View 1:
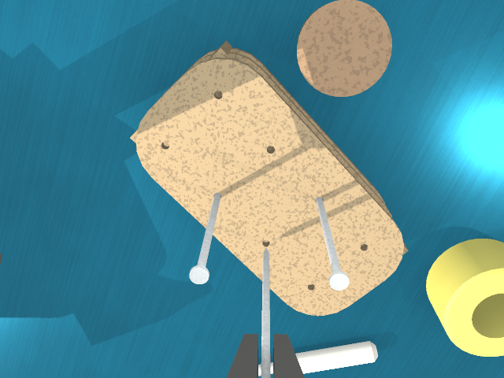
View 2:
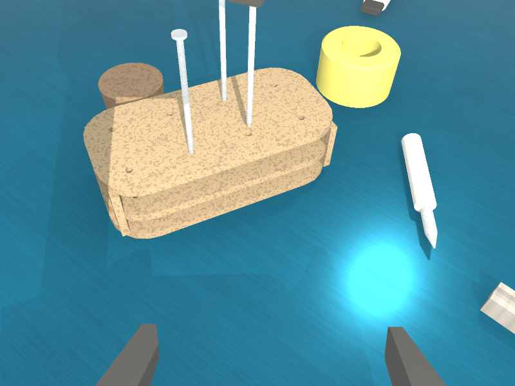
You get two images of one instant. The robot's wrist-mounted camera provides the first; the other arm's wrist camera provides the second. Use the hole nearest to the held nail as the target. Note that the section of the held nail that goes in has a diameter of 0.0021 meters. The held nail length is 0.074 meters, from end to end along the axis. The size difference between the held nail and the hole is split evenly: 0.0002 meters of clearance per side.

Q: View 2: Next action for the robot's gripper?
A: It's lined up and straight, so push it straight in.
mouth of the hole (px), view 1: x=266, y=243
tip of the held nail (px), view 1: x=266, y=248
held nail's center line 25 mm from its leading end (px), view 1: x=266, y=291
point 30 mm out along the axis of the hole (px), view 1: x=266, y=293
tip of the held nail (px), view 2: x=248, y=127
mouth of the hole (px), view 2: x=248, y=133
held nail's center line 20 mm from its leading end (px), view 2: x=250, y=84
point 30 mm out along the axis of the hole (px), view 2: x=250, y=68
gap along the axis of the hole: 3.4 mm
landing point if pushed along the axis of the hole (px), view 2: x=248, y=133
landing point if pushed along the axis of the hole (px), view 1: x=266, y=243
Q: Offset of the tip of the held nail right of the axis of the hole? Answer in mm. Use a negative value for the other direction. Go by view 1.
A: 0.0
